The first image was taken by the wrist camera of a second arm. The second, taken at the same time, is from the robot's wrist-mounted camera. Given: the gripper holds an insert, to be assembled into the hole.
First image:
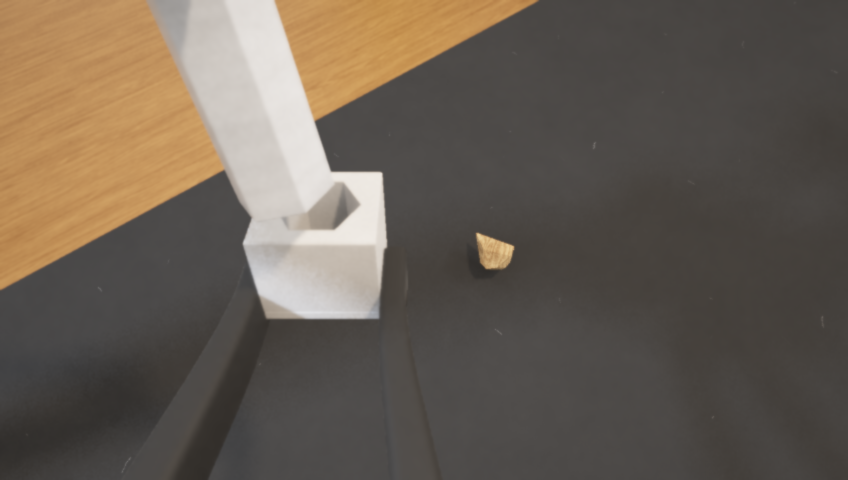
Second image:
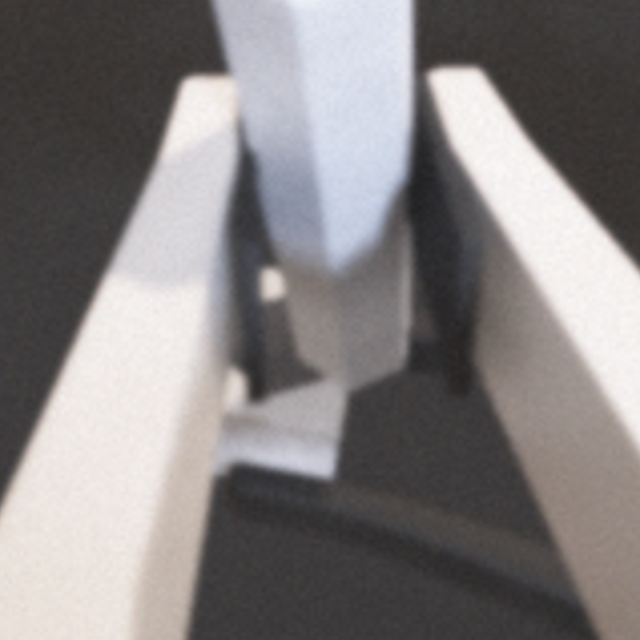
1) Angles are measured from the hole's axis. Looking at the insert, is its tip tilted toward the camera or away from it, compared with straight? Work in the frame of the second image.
away
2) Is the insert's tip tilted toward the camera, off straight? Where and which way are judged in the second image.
No.
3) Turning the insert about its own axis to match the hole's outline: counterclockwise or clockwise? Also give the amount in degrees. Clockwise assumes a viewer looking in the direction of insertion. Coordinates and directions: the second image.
Clockwise, 4 degrees
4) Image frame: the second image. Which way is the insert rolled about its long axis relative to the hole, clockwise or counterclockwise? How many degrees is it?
Counterclockwise, 4 degrees
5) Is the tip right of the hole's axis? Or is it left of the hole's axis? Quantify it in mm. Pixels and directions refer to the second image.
Right, 12 mm
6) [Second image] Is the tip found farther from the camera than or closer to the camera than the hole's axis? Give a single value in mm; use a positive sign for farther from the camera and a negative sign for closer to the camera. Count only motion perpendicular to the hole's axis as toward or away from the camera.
-3
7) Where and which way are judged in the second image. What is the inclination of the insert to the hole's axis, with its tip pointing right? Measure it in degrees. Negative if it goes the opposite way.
+6
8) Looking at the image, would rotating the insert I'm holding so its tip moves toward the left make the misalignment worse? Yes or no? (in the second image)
No
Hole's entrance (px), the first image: [317, 204]
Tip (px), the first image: [287, 194]
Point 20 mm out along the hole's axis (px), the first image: [304, 129]
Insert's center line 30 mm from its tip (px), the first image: [227, 43]
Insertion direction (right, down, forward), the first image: [0.00, 0.73, 0.69]
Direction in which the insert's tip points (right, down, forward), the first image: [0.18, 0.78, 0.60]
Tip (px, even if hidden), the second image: [354, 333]
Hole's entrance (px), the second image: [279, 343]
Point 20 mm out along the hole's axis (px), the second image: [284, 282]
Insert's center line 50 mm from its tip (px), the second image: [339, 195]
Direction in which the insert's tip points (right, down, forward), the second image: [0.09, 0.55, 0.83]
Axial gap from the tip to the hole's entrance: 13 mm
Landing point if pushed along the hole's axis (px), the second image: [348, 370]
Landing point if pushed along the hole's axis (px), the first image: [297, 241]
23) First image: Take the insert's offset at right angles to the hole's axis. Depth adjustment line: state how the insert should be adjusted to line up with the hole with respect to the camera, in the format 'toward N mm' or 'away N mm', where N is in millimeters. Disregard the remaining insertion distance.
away 11 mm
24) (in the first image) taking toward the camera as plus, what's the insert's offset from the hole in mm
+11 mm
